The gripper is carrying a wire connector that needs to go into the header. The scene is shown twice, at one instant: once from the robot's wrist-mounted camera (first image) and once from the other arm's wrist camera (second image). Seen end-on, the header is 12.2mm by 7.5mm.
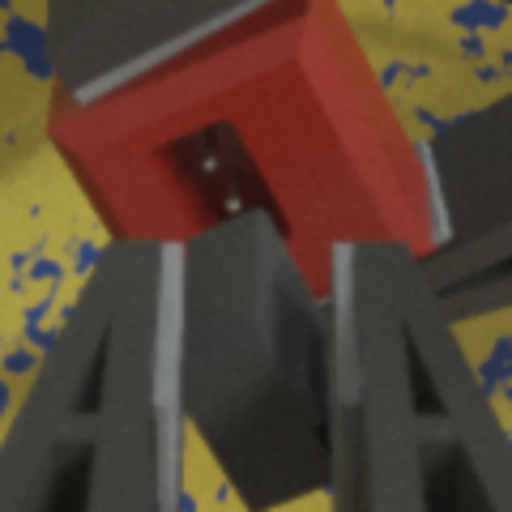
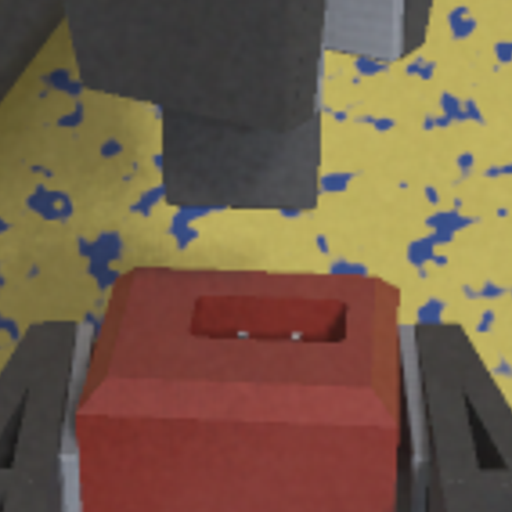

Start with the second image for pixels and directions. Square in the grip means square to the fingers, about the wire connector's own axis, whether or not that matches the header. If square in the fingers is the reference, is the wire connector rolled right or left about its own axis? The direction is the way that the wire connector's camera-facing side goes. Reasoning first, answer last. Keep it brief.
Across its tip, its midline runs from [167, 189] to [318, 194]
Square in the fingers, that would run from [178, 176] to [309, 208]
So it's rolled about 27° right
=> right
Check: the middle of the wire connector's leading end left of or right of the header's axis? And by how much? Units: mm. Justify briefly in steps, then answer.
Tip at [242, 192], header at [269, 318]
Gap along the axis ≈ 11.6 mm
Pushed straight in, it lands at [241, 329]
Its miss has a component of 27.4 px left
Scale that way ≈ 12.75 px/mm
Offset = 27.4 / 12.75 = 2.1 mm
=> 2.1 mm left
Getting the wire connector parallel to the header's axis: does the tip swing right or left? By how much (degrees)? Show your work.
Tip at [242, 192]
10 mm back along its center line: [243, 64]
If it were straight, that would be at [243, 64]
The difference has a component of 0.0 px right
At about 13.78 px/mm, that's 0.0 / 13.78 = 0.0 mm
Its rear end leans asin(0.0 / 10) = 0° that way
=> 0°
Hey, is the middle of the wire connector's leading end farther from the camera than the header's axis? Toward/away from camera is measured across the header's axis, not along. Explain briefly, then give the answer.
The second image: tip at [242, 192], header at [269, 318]
The first image: tip at [256, 280], header at [221, 194]
Let g be the gap along the axis, d the offset away from the second image's camera, and s the offset to the right in the second image
s ≈ -2.1 mm
In the second image it looks 9.4 mm out along the axis: 0.89 g + 0.46 d = 9.4
In the first image it looks 2.8 mm across the axis (right is positive): -0.85 d - 0.53 s = 2.8
Solving: g = 11.6 mm, d = -2.0 mm
=> no
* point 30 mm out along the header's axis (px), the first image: [215, 408]
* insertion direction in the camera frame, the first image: [-0.01, -0.54, 0.84]
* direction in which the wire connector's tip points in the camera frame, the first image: [-0.01, -0.54, 0.84]
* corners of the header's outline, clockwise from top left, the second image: [196, 294], [347, 300], [345, 343], [188, 337]
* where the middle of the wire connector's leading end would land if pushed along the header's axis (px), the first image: [256, 204]
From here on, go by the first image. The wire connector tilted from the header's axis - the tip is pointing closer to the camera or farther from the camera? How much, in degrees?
0°
